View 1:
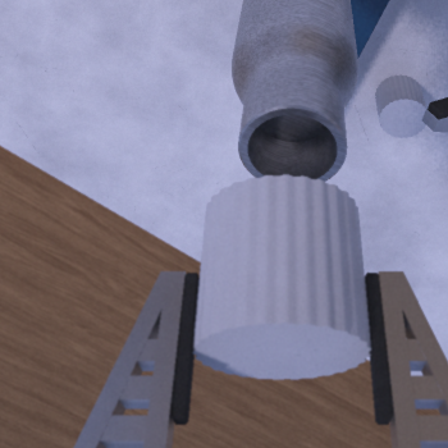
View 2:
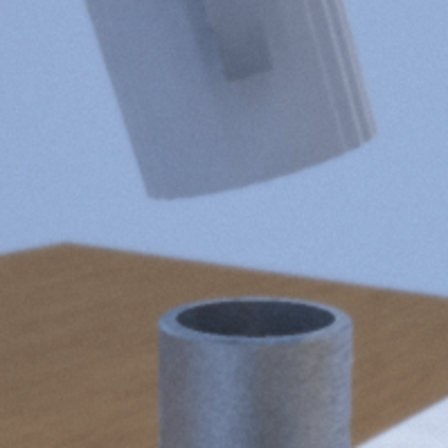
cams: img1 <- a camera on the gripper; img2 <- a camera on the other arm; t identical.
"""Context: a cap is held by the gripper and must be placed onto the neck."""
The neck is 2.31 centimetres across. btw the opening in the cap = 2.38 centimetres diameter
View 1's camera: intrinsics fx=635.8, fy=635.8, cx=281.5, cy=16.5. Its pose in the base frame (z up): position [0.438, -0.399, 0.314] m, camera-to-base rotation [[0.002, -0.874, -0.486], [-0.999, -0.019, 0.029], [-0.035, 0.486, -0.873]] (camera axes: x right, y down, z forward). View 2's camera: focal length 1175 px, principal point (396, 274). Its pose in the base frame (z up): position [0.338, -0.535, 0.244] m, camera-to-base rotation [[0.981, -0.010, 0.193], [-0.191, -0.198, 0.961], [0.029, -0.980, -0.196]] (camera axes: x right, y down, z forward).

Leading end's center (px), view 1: (282, 214)
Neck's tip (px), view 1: (292, 150)
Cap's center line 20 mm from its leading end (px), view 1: (282, 329)
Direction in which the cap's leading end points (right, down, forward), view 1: [0.00, -0.72, 0.70]
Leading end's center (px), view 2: (263, 161)
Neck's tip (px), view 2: (256, 317)
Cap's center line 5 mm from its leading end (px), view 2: (251, 120)
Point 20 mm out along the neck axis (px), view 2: (257, 149)
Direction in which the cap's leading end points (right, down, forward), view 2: [0.25, 0.93, 0.28]
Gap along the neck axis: 18.5 mm
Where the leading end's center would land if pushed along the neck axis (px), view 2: (262, 314)
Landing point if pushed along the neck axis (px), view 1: (285, 147)
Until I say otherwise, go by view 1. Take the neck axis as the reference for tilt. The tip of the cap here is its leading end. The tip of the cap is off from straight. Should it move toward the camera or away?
away
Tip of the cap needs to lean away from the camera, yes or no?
Yes
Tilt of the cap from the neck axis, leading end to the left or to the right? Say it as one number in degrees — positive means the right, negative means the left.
-2
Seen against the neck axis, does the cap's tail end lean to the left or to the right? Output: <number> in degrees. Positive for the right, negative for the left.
2
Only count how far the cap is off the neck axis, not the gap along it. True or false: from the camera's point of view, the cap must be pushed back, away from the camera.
True
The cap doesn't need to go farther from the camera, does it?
Yes, it does.
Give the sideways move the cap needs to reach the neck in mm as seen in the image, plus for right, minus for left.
+1.6 mm
